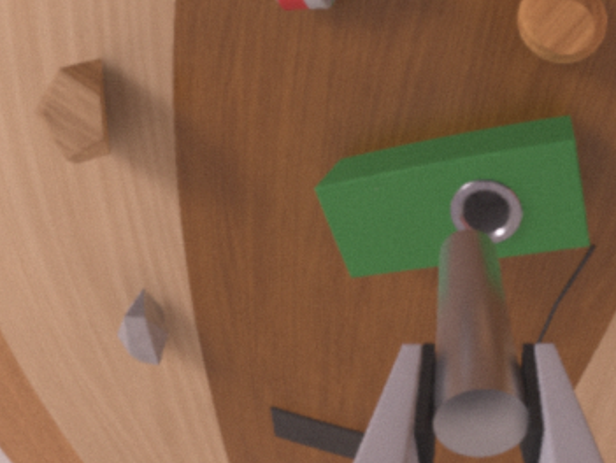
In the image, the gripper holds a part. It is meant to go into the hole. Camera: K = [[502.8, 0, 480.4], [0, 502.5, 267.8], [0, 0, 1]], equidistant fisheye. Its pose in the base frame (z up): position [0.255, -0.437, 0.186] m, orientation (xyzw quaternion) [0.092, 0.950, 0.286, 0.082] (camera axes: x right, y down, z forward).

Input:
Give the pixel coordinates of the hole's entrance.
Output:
[485, 213]
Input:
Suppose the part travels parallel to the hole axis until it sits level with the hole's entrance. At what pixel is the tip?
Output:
[483, 192]
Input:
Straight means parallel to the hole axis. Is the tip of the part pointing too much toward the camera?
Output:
No
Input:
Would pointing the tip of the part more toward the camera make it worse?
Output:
No
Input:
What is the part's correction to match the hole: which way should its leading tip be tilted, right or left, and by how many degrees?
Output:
Right, 7 degrees
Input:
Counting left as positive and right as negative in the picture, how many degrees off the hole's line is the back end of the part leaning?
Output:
-7°
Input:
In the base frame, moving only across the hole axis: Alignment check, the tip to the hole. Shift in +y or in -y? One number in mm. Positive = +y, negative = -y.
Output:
+8
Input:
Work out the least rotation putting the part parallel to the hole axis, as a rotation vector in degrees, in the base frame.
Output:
[-5, 11, 0]
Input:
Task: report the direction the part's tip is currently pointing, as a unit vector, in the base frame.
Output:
[0.18, 0.09, -0.98]
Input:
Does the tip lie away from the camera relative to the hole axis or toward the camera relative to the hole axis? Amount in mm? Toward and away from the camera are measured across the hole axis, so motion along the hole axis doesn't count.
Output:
8 mm toward
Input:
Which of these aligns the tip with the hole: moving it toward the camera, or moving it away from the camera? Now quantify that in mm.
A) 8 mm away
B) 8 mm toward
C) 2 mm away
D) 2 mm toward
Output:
A
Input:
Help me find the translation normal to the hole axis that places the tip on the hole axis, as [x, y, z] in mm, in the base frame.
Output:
[1.0, 8.2, 0.0]
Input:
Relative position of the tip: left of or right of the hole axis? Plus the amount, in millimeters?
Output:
2 mm left
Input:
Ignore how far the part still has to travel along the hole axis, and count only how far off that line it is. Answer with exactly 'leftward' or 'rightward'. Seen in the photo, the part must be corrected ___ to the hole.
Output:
rightward
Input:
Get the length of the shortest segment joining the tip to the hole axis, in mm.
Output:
8
